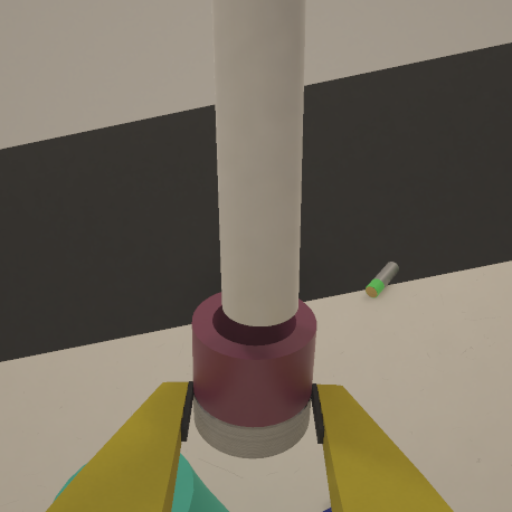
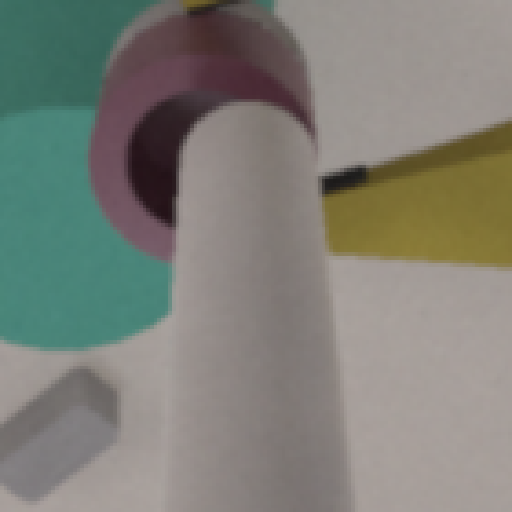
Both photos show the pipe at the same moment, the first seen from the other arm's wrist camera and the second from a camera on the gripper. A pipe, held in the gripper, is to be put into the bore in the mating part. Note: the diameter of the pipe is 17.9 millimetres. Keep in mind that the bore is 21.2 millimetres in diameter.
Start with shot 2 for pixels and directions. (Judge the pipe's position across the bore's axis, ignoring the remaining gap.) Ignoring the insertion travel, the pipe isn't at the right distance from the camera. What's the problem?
It's too close to the camera.
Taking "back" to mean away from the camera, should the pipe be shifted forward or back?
back
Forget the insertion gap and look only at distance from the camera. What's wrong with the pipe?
Too close to the camera.
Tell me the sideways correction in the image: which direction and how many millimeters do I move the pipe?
Left, 6.1 mm
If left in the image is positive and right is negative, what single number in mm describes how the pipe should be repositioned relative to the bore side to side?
+6.1 mm
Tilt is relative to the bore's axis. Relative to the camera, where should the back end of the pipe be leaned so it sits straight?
Toward the camera
